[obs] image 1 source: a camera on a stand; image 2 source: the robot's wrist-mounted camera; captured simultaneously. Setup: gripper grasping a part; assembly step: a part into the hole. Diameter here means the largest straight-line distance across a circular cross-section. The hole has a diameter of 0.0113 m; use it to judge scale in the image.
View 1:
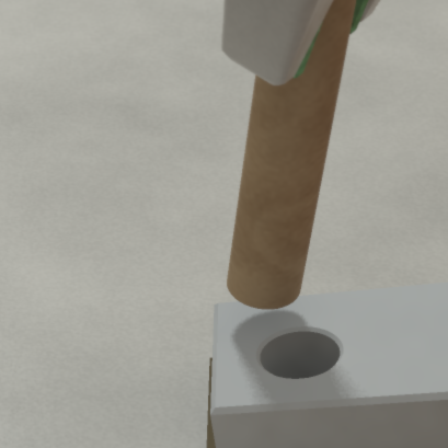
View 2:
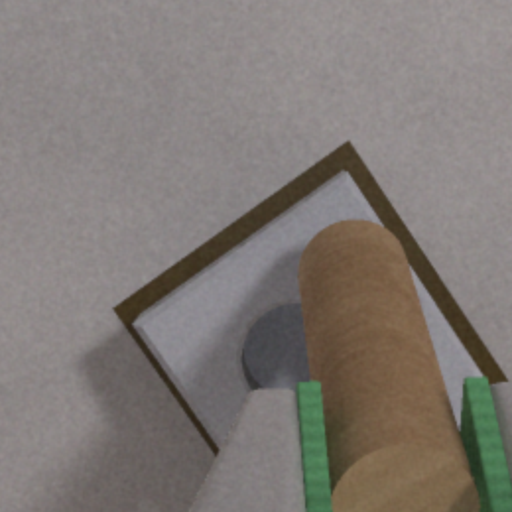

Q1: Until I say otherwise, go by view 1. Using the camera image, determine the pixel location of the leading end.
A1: (263, 284)
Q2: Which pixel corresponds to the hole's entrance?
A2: (299, 352)
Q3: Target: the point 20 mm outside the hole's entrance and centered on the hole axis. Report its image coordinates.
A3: (286, 239)
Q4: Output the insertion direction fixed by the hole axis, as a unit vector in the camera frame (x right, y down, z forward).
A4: [0.26, 0.79, 0.56]
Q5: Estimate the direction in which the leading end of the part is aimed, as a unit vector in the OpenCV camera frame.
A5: [0.07, 0.71, 0.70]
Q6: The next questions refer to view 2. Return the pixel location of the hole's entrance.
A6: (296, 358)
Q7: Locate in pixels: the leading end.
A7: (352, 272)
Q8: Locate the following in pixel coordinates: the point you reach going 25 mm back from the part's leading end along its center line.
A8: (371, 363)
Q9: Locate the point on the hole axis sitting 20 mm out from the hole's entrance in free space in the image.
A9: (298, 383)
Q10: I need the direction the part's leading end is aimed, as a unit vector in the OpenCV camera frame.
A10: [0.04, -0.47, 0.88]
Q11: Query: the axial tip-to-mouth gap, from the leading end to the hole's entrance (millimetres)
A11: 6
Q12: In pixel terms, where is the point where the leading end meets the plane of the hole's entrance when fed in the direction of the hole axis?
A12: (350, 269)
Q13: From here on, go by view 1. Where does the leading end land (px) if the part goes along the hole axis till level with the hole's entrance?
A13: (267, 315)
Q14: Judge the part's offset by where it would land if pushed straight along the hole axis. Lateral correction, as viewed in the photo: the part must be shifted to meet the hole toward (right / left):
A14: Right
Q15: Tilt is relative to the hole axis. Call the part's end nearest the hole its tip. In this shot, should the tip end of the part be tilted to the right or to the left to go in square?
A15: It should be tilted to the right.
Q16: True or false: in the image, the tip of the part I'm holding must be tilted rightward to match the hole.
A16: True
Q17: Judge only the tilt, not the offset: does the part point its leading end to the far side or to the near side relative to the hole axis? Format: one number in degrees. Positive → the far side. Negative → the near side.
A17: 7
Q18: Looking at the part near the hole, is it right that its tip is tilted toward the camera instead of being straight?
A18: No
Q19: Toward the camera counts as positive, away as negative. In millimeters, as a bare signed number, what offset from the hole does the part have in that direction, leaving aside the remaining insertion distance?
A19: -10
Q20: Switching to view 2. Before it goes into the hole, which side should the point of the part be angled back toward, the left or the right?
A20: It should be angled back toward the right.
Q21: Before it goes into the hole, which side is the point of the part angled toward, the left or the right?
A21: It's angled toward the left.
